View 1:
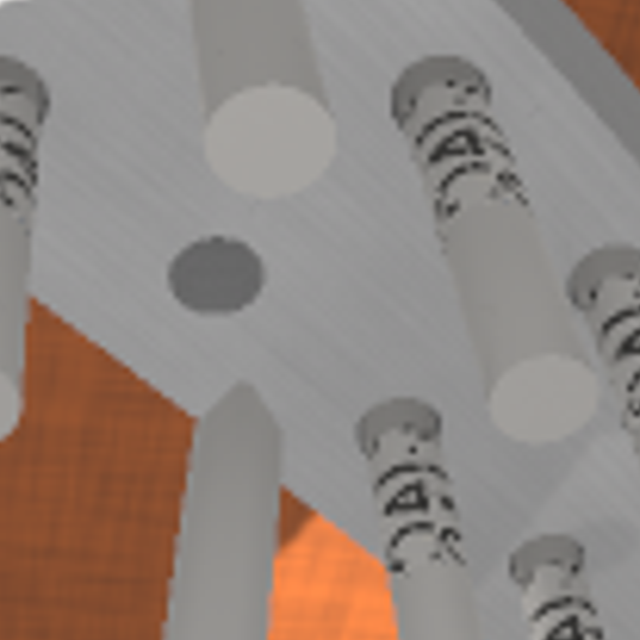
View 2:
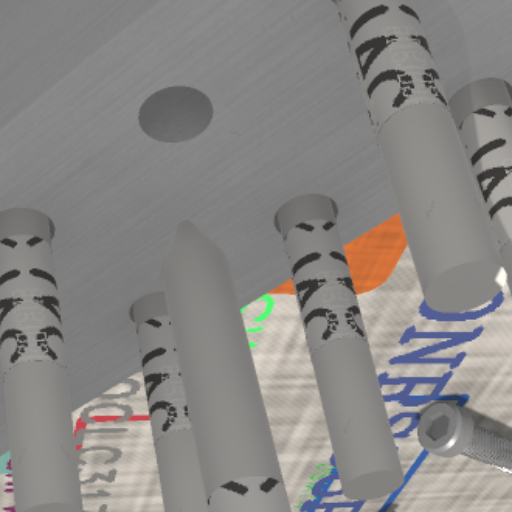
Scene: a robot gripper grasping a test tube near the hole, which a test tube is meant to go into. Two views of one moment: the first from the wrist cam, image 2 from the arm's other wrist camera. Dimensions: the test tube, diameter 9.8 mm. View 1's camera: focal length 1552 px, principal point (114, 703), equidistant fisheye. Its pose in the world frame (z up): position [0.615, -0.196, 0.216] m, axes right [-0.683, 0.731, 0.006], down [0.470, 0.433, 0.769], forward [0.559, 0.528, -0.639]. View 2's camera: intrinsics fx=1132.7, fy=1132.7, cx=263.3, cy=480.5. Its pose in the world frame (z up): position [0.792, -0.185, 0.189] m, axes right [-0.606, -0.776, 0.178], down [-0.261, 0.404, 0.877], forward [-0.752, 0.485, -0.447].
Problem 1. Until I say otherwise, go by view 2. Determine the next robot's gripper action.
Tilt the test tube's tail end 8 deg away from the camera, pivoting on its tip. Shift the test tube 1.8 mm right and 1.7 mm towards the camera. Then slide it straight in.
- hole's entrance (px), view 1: (216, 276)
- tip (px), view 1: (244, 389)
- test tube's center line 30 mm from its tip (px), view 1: (222, 580)
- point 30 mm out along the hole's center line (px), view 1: (231, 437)
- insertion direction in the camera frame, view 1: [-0.01, -0.77, 0.64]
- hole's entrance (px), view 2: (175, 115)
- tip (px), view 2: (185, 226)
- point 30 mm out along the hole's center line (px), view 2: (206, 270)
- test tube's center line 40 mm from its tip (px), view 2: (233, 441)
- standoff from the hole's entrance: 20.2 mm
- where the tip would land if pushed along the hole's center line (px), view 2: (166, 125)
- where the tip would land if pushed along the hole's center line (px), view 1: (232, 286)
